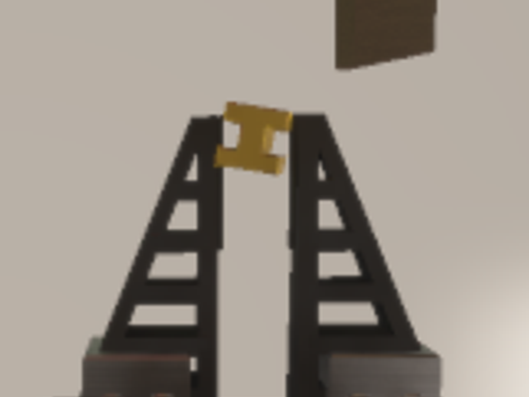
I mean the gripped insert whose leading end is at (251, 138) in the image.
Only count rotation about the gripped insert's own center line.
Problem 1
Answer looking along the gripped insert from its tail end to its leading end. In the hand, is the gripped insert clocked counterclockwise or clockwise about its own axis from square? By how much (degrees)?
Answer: counterclockwise, 10.5°
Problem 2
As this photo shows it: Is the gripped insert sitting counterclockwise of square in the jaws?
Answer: no
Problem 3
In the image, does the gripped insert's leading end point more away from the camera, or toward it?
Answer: toward
